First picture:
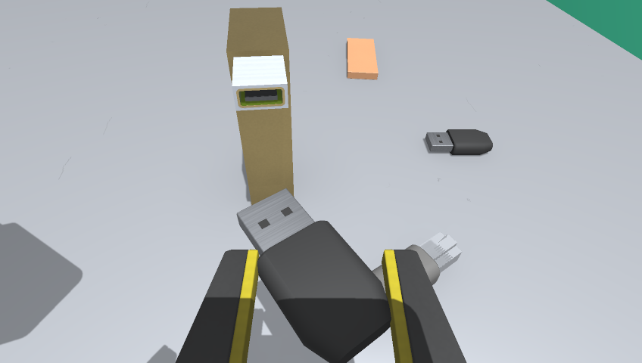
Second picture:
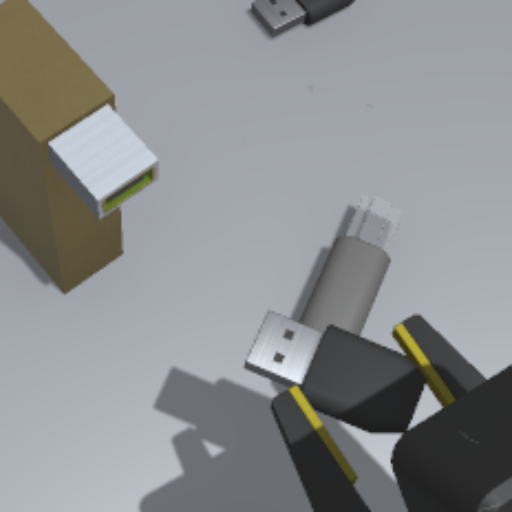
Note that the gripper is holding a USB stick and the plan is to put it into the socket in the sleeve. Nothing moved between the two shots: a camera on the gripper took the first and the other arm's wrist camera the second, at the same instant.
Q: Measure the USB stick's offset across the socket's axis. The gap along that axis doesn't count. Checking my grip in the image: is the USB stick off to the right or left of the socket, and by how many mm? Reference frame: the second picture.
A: Left, 0.7 mm
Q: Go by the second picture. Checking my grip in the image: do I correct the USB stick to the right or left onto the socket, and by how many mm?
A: Right, 0.7 mm
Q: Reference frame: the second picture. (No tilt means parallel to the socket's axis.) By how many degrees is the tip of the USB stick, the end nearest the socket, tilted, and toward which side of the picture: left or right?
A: 25° to the left
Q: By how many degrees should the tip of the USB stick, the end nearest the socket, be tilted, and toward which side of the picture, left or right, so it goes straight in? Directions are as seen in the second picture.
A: 25° to the right
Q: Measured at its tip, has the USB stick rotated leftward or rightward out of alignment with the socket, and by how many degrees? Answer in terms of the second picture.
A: Leftward, 25°
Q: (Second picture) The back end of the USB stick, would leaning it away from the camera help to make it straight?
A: No
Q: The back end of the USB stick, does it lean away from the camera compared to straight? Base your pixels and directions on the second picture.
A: Yes
